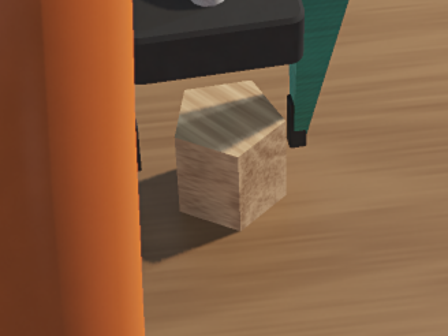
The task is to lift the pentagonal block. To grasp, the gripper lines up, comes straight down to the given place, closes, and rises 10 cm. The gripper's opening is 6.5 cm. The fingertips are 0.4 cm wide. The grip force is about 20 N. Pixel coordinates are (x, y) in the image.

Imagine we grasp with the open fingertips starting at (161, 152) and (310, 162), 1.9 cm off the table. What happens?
It's held firmly, and lifts cleanly.
